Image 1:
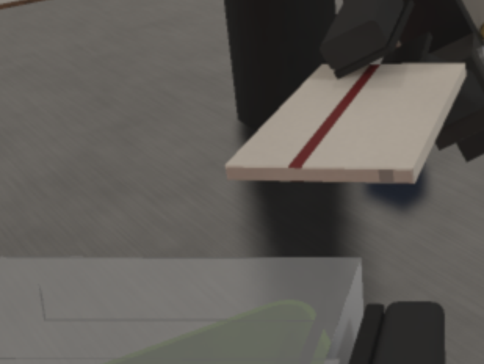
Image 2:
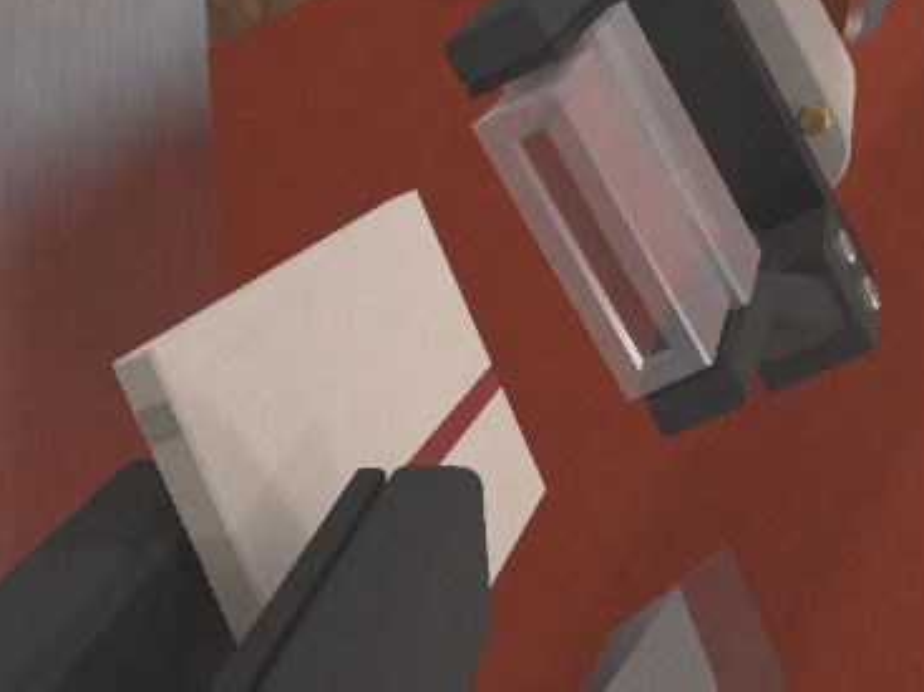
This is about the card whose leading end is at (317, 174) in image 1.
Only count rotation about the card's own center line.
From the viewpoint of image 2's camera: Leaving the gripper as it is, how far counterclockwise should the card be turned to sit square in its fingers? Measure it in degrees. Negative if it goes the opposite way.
-23
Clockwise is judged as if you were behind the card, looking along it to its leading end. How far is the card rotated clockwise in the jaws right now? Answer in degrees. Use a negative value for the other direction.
-23
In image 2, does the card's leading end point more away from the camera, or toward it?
Away
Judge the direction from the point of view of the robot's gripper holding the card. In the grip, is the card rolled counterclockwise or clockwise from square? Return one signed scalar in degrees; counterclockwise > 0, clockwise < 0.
23
